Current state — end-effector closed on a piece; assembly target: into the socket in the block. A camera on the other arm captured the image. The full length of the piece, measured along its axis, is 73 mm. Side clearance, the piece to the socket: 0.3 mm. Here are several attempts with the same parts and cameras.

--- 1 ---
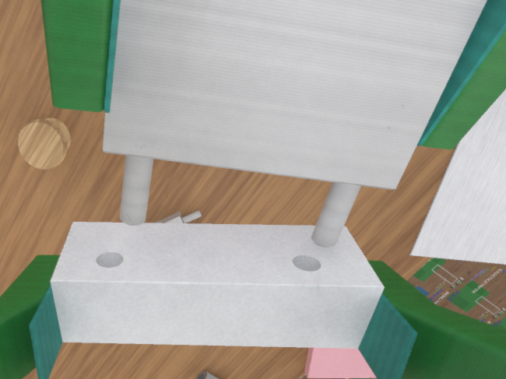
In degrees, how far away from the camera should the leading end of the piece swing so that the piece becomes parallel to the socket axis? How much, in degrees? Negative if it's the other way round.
5
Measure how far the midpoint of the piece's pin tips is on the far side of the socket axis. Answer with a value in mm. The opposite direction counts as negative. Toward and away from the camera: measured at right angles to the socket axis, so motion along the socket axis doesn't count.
5.1
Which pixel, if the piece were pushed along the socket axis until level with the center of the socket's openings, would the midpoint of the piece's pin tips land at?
(227, 250)
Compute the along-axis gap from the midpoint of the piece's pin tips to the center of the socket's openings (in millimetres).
5.0 mm

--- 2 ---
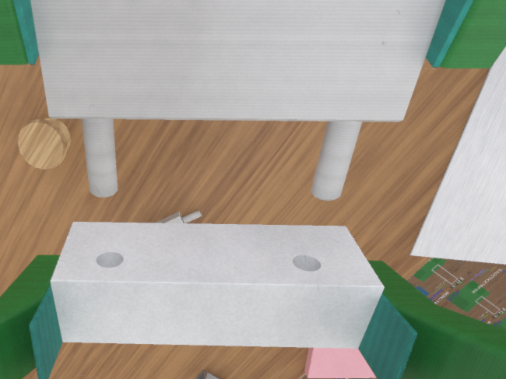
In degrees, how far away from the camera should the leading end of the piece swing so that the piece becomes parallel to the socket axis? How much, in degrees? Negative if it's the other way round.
0
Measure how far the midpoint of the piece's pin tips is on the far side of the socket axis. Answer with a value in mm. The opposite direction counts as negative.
0.0
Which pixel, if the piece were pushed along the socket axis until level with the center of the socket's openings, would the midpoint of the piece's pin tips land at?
(207, 261)
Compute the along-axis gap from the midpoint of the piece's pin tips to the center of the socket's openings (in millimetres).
16.5 mm

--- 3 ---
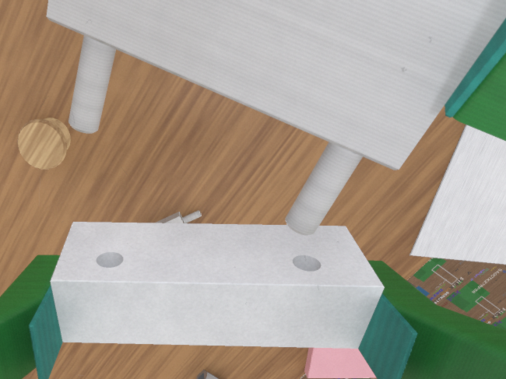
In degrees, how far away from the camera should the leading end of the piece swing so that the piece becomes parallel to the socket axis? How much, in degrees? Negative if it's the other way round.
2
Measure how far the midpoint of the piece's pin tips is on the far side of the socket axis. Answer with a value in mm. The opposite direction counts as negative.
-4.8
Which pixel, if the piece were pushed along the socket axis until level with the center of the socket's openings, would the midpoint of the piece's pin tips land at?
(182, 272)
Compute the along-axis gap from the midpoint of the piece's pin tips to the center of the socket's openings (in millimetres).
22.0 mm

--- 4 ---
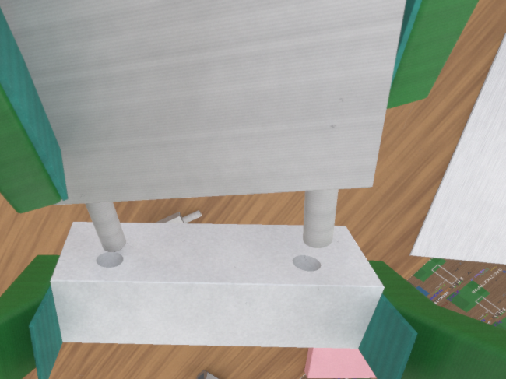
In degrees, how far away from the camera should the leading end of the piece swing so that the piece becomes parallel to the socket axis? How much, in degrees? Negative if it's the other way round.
-9
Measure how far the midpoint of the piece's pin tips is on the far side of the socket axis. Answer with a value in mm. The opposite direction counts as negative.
0.0
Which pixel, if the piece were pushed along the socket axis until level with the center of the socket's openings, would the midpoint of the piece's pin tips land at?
(207, 261)
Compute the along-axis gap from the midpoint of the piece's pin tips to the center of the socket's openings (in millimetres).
4.7 mm

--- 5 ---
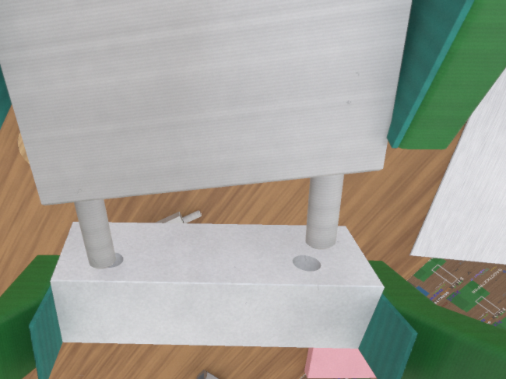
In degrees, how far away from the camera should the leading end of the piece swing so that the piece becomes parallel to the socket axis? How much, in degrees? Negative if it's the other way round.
4
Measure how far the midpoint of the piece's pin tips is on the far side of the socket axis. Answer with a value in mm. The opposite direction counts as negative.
-6.1
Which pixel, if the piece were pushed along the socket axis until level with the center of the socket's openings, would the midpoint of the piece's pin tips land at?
(206, 277)
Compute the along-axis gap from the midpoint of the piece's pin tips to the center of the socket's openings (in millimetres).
6.1 mm

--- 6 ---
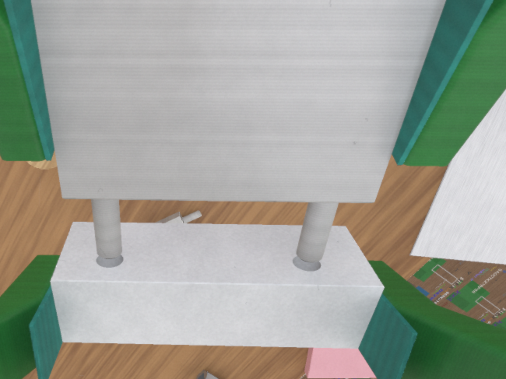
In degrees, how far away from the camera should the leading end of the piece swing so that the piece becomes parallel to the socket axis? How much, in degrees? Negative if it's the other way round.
0
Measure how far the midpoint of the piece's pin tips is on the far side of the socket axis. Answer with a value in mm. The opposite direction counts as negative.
0.1
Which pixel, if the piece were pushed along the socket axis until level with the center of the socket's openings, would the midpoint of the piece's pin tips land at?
(208, 261)
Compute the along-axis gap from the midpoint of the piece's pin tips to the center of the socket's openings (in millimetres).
1.7 mm
